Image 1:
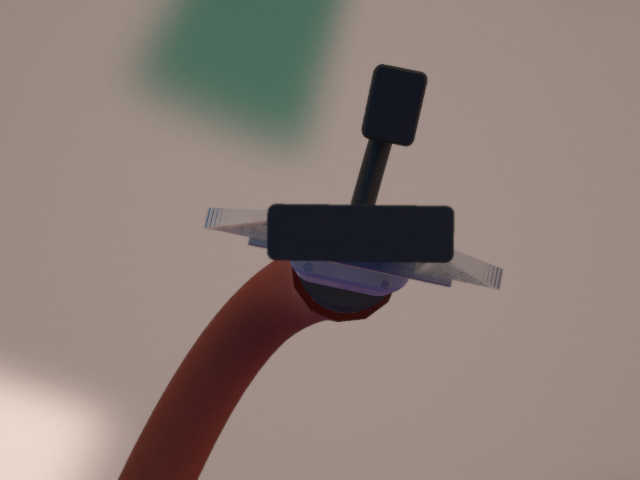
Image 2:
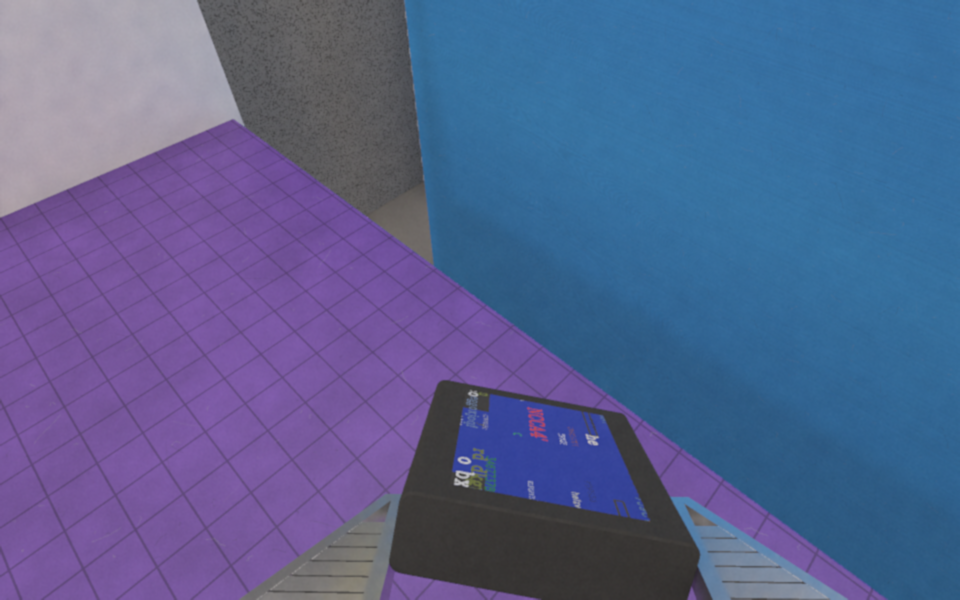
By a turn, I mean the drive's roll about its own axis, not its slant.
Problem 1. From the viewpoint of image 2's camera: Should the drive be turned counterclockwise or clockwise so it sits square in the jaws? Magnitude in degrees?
counterclockwise, 11.0 deg
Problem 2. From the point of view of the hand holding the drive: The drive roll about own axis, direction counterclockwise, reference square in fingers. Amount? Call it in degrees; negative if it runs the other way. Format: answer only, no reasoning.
-11.0
